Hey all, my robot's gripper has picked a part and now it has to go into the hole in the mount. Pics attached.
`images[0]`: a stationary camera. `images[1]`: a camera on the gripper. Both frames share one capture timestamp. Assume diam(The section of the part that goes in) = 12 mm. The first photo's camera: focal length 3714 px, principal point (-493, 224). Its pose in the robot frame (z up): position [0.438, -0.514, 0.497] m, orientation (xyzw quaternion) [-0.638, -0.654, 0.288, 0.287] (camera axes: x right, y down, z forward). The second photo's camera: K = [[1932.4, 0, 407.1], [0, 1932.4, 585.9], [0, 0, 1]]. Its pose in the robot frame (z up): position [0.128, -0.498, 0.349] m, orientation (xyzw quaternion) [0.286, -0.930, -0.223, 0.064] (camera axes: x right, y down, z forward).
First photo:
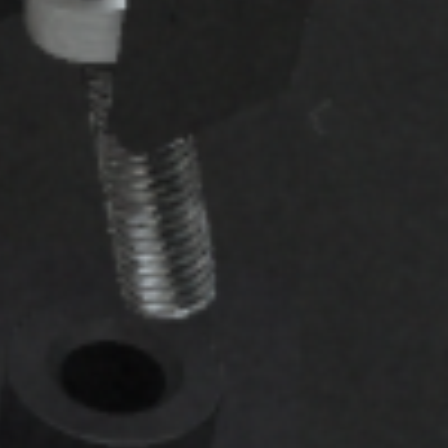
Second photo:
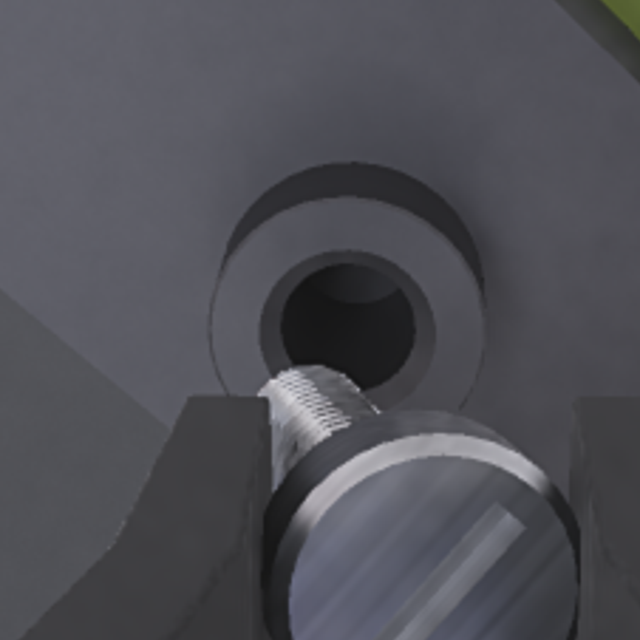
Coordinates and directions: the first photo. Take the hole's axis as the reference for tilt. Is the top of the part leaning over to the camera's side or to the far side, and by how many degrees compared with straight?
To the far side, 3 degrees.

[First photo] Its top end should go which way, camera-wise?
Toward the camera.

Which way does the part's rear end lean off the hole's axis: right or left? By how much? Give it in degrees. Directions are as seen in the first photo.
15° left

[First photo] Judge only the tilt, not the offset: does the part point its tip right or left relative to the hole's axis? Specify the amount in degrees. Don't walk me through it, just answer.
15° right
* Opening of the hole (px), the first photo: (114, 366)
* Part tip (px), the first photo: (170, 292)
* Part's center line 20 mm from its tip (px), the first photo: (148, 163)
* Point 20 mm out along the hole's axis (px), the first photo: (133, 250)
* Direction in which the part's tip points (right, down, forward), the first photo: [0.23, 0.79, 0.56]
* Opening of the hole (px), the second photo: (347, 335)
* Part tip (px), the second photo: (306, 425)
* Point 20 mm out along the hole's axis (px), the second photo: (339, 410)
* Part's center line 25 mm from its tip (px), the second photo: (359, 497)
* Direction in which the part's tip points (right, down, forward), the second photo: [-0.22, -0.31, 0.93]
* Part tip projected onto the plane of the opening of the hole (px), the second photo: (314, 374)
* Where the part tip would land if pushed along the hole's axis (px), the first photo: (156, 369)
